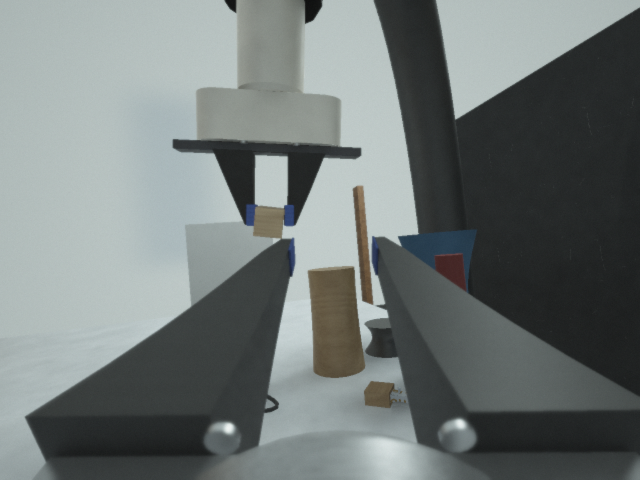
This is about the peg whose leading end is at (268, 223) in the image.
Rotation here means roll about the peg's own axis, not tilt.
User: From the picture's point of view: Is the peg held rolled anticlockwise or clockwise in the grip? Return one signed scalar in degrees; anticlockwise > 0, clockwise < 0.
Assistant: -5
